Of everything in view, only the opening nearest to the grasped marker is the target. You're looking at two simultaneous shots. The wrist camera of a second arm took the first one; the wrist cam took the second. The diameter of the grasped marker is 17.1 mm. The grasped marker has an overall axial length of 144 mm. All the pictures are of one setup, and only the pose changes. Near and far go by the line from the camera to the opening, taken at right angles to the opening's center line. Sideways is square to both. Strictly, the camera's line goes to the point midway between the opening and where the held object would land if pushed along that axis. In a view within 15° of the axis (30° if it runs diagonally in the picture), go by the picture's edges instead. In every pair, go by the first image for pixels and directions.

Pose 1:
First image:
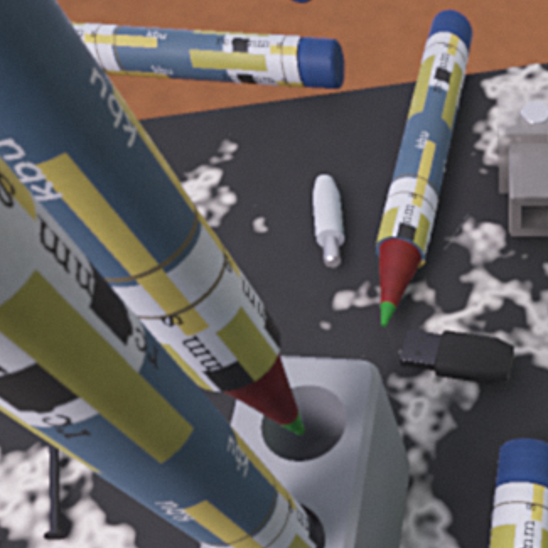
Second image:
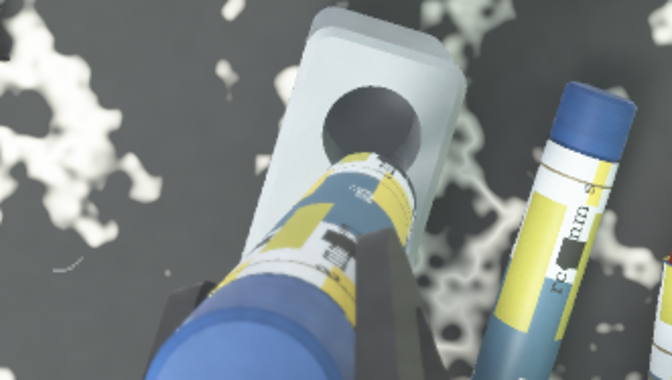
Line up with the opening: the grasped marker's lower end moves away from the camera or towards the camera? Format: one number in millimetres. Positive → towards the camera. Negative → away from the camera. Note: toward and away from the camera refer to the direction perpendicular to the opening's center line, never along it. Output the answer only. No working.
-7.1

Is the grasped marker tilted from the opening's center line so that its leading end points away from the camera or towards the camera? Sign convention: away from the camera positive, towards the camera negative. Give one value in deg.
-6

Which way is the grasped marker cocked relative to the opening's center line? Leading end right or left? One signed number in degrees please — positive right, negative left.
4

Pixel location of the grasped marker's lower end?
(301,431)

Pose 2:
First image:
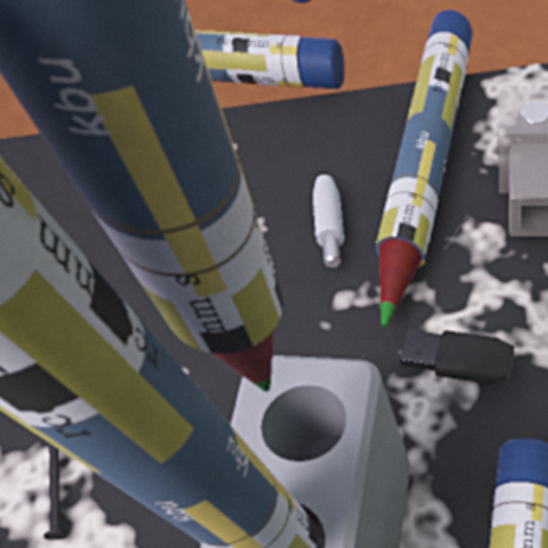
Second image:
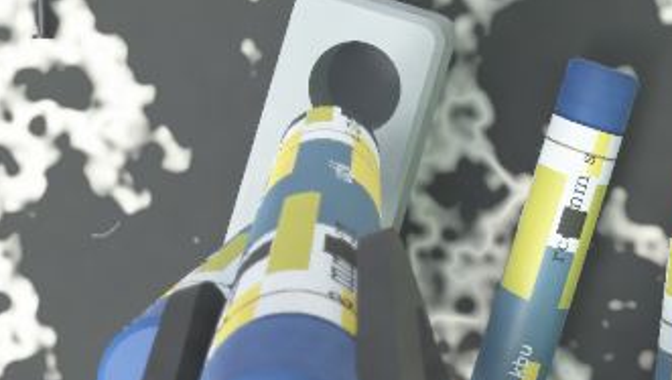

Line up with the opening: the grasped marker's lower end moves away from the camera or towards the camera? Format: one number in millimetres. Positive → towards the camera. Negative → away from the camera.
-4.2

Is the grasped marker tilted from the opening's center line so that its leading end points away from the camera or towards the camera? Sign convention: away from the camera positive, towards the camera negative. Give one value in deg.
8

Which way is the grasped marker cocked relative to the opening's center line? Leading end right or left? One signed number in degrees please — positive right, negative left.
-4

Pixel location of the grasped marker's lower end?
(266,387)

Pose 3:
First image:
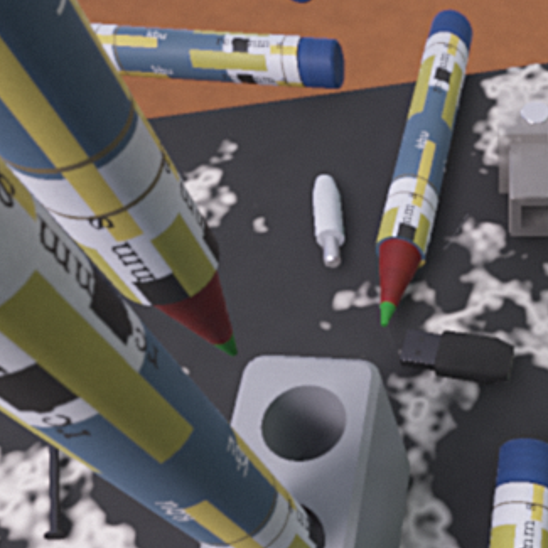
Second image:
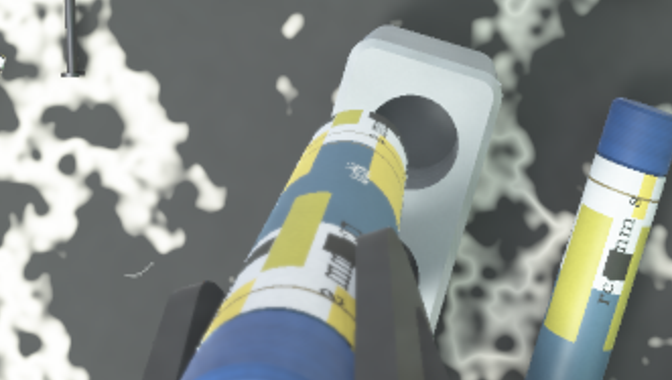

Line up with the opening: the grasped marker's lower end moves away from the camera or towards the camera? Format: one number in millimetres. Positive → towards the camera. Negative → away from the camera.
8.4

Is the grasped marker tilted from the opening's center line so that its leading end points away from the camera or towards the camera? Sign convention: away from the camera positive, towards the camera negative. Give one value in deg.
3

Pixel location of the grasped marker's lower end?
(233,352)
